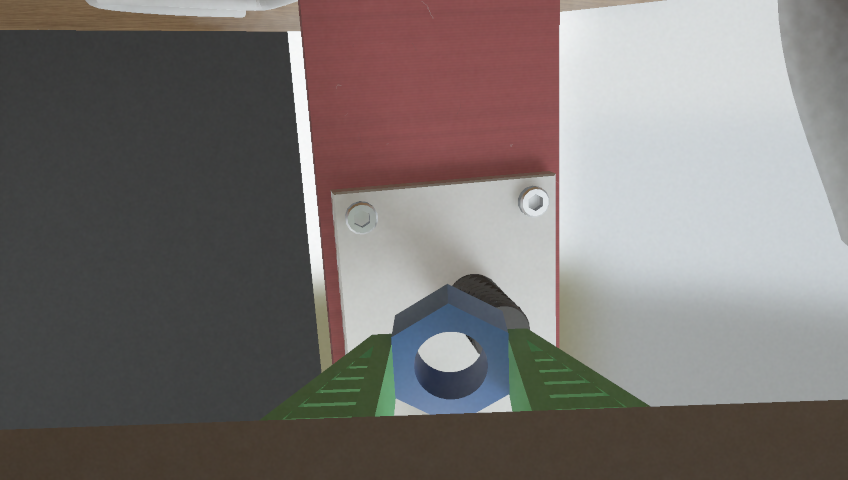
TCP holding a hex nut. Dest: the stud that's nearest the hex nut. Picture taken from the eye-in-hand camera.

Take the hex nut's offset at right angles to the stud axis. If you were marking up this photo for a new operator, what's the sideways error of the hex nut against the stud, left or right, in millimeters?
Left, 10.9 mm

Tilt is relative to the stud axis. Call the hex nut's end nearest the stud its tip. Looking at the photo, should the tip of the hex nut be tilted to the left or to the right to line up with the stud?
To the left.

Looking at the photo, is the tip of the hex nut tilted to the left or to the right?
To the right.
